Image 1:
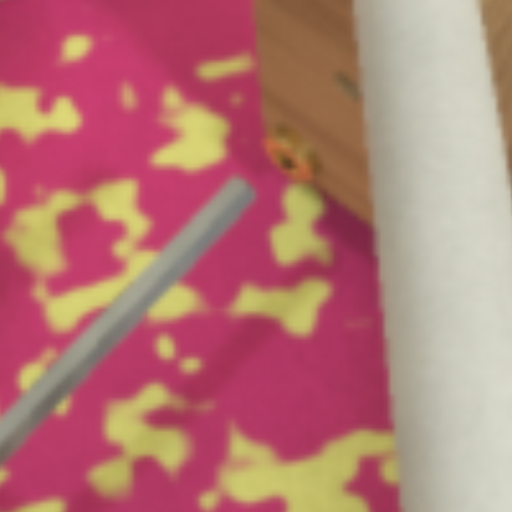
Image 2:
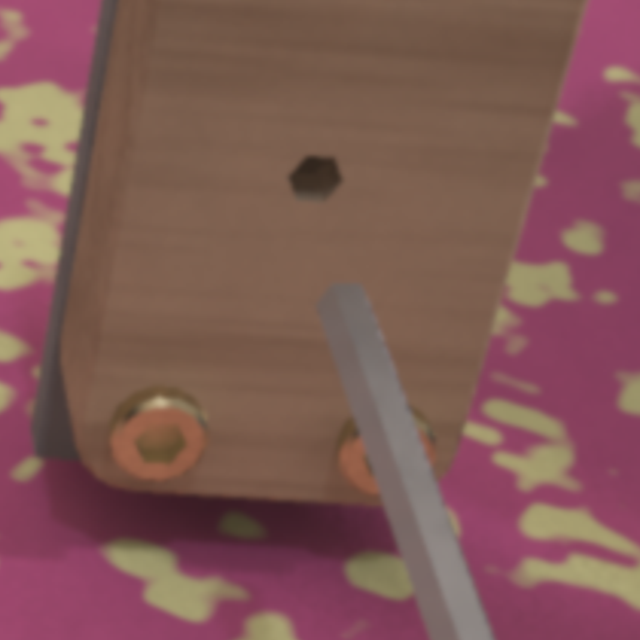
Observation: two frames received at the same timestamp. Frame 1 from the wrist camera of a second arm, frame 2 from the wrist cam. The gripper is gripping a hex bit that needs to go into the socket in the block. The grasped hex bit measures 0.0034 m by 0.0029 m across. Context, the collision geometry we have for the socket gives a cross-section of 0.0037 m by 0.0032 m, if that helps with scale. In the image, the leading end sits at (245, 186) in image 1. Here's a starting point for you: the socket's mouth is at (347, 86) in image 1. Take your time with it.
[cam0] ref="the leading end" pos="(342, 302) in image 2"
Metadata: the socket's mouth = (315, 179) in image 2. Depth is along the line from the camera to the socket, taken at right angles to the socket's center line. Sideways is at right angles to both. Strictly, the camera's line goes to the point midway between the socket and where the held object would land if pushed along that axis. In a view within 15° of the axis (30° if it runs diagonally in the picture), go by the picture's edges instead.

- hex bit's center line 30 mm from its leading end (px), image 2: (451, 609)
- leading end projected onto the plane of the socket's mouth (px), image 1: (343, 90)
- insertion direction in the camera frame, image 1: [0.67, -0.62, 0.41]
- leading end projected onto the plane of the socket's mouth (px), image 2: (303, 195)
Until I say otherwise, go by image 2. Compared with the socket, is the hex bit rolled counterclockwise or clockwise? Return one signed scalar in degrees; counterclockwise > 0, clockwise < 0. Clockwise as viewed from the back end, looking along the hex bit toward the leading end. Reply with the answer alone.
+4
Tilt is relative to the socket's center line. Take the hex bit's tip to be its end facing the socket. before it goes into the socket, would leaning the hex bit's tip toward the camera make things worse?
yes
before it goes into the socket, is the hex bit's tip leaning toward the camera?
yes
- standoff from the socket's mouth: 13.9 mm
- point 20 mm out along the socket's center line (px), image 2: (373, 336)
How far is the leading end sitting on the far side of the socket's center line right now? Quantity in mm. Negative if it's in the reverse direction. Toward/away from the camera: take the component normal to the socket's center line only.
+0.8
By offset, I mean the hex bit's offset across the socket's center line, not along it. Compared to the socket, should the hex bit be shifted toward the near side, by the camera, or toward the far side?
Toward the near side, 0.8 mm.
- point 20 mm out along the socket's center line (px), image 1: (204, 226)
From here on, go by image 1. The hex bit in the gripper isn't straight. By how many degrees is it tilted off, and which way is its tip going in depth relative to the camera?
2°, tip toward the camera
